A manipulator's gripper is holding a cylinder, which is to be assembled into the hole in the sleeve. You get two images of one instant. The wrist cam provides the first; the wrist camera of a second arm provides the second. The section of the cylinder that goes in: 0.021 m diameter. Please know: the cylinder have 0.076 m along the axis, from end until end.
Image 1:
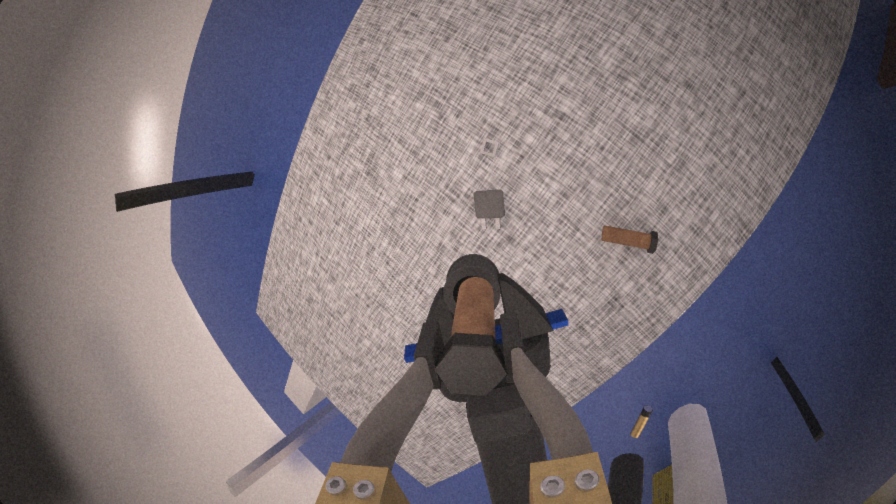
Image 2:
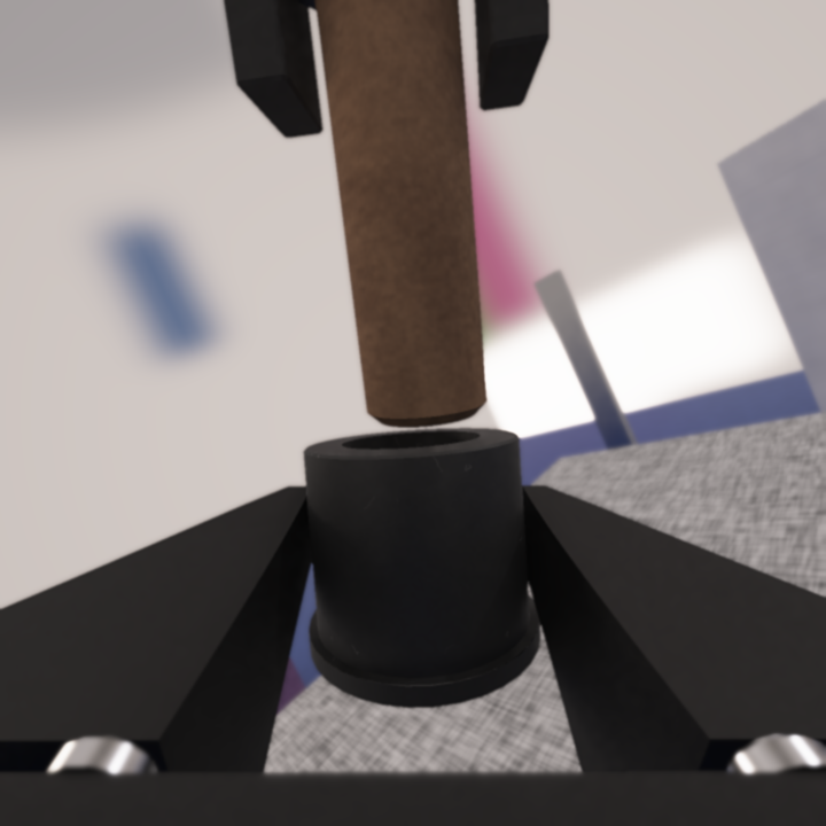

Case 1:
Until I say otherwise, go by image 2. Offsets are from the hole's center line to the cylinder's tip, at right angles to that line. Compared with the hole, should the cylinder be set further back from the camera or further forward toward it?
Further forward
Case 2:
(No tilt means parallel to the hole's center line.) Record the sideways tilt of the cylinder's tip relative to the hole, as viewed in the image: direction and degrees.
Right, 2°
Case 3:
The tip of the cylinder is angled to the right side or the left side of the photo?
It is angled to the right side.
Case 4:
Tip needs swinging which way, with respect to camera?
Toward the camera.
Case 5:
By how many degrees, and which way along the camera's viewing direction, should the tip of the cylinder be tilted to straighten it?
8° toward the camera
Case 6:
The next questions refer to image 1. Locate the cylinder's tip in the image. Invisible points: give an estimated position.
[476, 291]
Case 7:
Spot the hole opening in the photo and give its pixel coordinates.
[471, 293]
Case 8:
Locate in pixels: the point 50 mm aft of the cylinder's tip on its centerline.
[473, 336]
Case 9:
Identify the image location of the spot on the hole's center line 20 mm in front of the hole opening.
[470, 304]
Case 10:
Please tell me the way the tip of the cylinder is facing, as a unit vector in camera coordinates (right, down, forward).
[0.11, -0.31, 0.94]
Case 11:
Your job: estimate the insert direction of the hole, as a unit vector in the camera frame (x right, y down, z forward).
[0.11, -0.17, 0.98]
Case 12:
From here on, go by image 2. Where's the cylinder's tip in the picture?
[427, 415]
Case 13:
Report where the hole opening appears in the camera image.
[410, 438]
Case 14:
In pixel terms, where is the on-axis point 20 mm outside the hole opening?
[402, 321]
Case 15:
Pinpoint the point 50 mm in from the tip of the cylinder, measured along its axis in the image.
[396, 98]
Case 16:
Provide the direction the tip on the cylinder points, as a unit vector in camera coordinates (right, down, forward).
[0.11, 0.98, 0.19]
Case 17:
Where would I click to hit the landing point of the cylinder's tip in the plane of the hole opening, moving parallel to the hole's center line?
[429, 436]
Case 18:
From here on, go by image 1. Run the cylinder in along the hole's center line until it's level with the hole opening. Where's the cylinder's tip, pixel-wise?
[476, 289]
